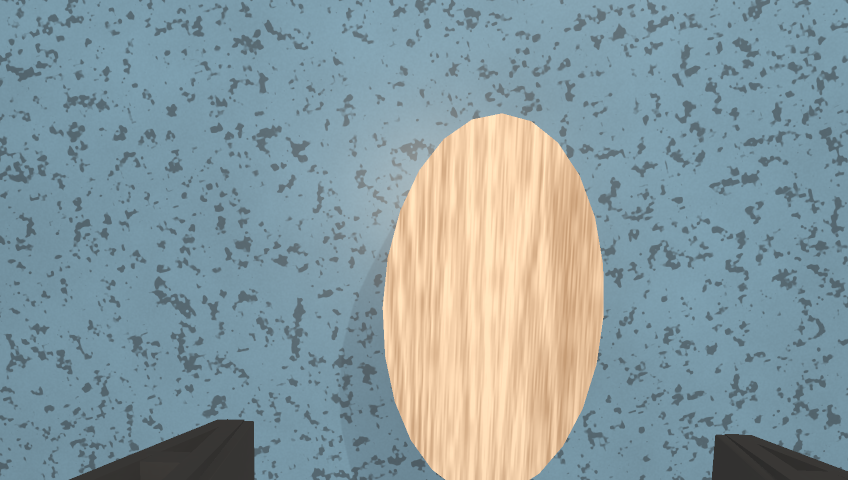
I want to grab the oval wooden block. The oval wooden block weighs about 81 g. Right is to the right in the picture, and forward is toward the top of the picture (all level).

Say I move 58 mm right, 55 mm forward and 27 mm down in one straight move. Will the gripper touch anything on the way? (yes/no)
no

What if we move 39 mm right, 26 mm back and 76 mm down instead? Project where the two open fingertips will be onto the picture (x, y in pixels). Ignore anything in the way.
(457, 417) and (709, 424)

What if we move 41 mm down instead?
(308, 376) and (628, 385)

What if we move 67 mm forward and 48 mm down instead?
(307, 102) and (627, 110)

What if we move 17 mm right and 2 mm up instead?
(347, 465) and (817, 479)

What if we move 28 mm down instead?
(294, 396) and (648, 406)

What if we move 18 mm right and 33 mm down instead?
(378, 388) and (718, 397)
